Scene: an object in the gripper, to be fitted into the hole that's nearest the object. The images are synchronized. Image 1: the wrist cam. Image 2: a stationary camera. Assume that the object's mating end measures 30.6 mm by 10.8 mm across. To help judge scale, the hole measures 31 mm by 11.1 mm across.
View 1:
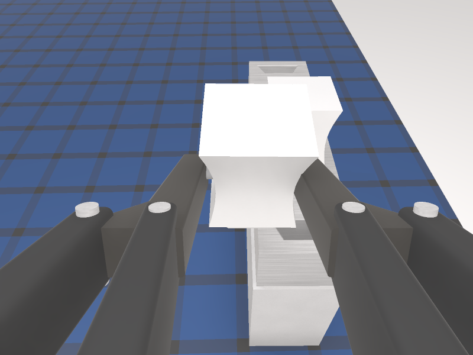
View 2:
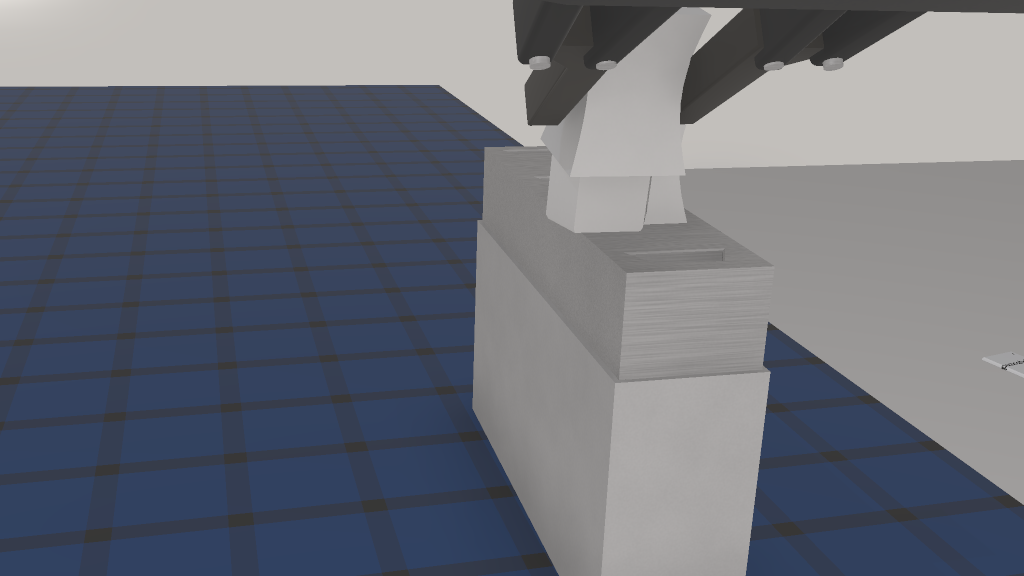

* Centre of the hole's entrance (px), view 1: (304, 229)
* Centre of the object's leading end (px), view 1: (249, 217)
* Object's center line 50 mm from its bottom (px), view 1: (255, 146)
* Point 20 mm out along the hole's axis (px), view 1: (311, 202)
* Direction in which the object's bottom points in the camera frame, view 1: [-0.01, 0.58, 0.81]
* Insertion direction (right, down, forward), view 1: [0.00, 0.69, 0.72]
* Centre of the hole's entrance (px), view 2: (682, 256)
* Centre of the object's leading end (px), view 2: (602, 224)
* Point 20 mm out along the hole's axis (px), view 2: (688, 189)
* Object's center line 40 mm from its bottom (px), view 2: (619, 87)
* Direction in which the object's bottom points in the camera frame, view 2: [-0.08, 0.89, 0.45]
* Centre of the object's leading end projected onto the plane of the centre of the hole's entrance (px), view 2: (599, 261)
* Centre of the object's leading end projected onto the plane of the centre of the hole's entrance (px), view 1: (249, 231)
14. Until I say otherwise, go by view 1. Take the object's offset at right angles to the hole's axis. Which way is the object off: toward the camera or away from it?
Toward the camera, 6.5 mm.
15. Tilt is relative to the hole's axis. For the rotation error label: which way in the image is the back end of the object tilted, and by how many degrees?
Right, 2°
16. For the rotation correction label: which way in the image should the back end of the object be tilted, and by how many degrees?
Left, 2°
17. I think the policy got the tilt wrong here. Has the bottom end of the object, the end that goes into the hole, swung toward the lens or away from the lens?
away
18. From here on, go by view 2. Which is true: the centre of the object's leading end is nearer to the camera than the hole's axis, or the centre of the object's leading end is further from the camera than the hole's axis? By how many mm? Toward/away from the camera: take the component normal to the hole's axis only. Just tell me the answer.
Nearer, 11.1 mm
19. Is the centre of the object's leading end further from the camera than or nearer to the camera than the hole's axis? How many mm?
Nearer, 11.1 mm
